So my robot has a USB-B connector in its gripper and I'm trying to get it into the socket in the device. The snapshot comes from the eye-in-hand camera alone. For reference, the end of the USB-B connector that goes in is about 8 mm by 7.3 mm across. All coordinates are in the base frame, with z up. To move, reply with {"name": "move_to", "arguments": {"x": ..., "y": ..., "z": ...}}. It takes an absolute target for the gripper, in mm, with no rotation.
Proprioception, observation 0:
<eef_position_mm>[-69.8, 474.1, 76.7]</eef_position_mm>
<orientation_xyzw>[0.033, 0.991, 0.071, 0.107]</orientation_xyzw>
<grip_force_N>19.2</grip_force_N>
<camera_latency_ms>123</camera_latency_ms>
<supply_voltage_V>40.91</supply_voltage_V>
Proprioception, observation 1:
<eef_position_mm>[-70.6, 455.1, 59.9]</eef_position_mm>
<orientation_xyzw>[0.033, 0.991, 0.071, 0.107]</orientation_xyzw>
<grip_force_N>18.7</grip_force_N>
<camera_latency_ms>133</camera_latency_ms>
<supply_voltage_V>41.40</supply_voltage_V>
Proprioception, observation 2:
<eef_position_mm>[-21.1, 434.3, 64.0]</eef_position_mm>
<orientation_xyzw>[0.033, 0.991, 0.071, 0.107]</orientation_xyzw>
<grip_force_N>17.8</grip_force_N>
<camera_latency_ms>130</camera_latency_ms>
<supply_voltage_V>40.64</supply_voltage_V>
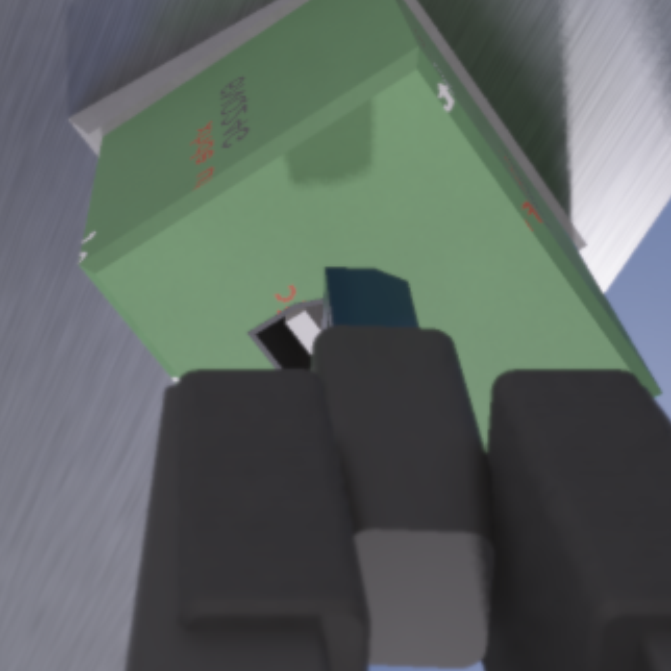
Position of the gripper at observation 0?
[-69.8, 474.1, 76.7]
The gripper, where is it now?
[-21.1, 434.3, 64.0]
